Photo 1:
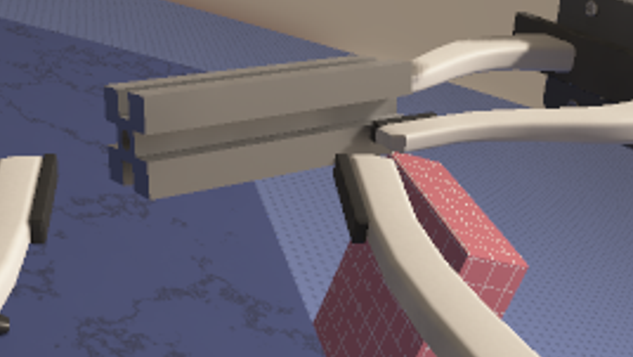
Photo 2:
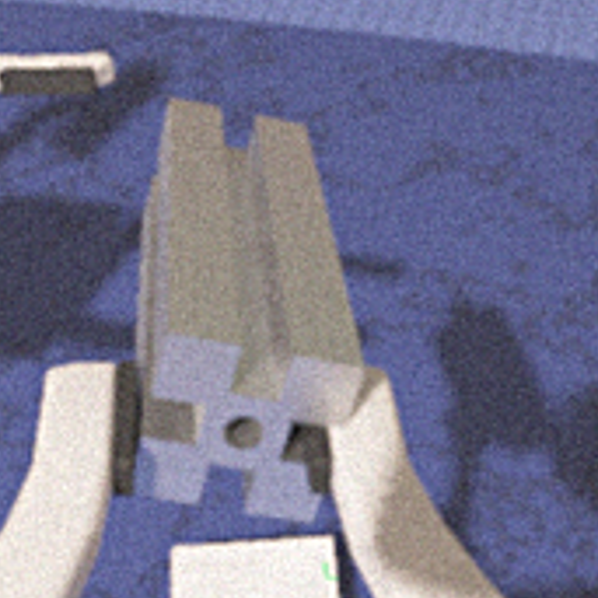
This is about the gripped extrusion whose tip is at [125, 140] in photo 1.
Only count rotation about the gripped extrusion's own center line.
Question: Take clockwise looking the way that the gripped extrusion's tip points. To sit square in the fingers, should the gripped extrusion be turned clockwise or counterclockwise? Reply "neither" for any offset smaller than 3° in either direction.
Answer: counterclockwise
